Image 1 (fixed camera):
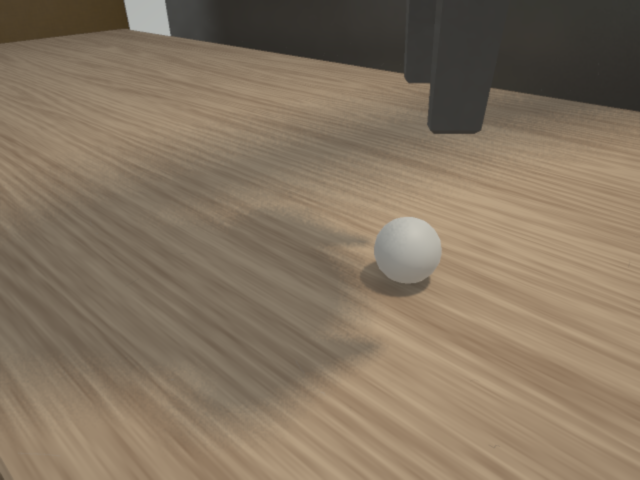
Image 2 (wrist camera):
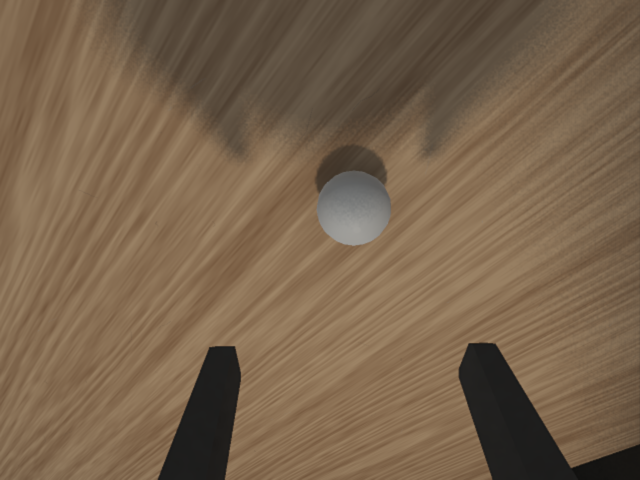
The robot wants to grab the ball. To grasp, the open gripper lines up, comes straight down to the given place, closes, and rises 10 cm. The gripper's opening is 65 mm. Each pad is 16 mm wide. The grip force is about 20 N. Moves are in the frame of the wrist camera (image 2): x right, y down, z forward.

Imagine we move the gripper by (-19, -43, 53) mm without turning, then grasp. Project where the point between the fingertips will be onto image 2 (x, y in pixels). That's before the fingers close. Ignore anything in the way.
(296, 218)

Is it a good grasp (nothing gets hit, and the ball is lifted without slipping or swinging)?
No
